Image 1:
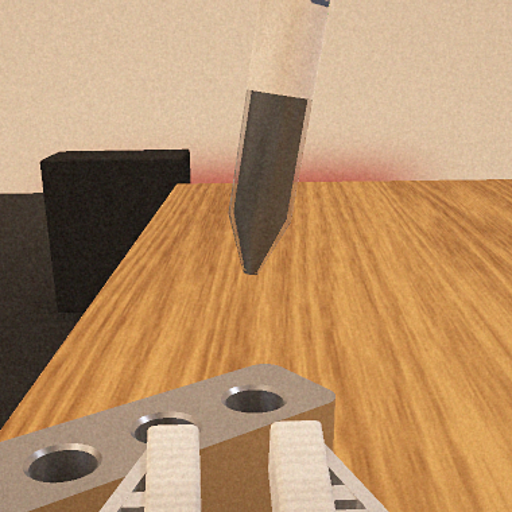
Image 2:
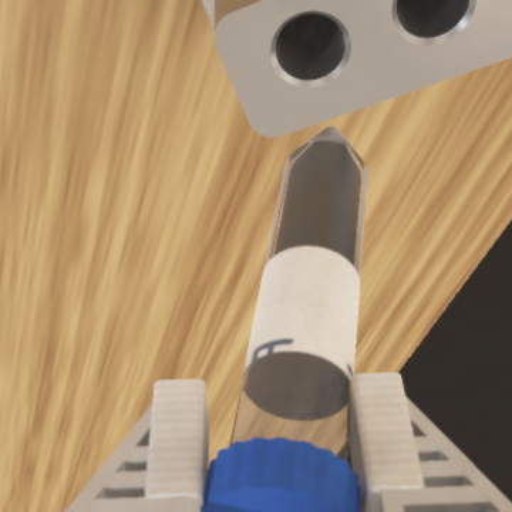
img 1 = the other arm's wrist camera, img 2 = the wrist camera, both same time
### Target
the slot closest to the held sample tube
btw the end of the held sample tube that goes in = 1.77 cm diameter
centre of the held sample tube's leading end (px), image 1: (250, 273)
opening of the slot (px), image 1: (254, 398)
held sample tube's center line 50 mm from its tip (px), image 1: (280, 87)
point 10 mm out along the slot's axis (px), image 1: (254, 368)
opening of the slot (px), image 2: (310, 50)
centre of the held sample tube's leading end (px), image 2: (331, 135)
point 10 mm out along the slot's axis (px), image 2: (313, 70)
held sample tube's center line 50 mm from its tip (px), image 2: (310, 289)
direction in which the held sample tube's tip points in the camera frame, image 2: [0.14, -0.74, 0.66]
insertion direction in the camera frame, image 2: [-0.03, -0.75, 0.66]
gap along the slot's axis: 40.5 mm
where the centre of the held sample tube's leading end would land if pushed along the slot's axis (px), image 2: (316, 46)
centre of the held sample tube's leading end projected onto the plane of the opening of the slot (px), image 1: (251, 400)

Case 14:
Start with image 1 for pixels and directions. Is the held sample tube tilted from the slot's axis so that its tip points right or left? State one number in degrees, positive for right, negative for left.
-9.6

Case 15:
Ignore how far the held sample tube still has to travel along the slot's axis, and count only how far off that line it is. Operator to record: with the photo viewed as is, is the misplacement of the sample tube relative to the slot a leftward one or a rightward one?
Leftward

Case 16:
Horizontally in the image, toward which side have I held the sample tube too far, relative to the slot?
The left.

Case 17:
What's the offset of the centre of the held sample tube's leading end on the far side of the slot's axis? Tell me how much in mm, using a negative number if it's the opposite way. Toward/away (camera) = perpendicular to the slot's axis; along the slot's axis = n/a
-1.6

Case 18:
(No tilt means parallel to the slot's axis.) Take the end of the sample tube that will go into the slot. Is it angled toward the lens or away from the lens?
Toward the lens

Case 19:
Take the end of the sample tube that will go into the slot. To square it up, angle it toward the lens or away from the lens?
Away from the lens

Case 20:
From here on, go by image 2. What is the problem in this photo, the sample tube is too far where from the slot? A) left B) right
B

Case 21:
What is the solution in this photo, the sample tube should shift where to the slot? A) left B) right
A
